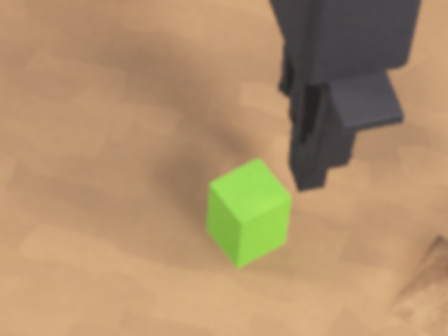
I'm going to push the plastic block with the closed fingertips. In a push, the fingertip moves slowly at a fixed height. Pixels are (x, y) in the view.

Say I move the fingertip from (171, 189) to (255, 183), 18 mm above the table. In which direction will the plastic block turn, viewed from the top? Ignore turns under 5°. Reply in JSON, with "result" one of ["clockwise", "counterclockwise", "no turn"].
{"result": "clockwise"}
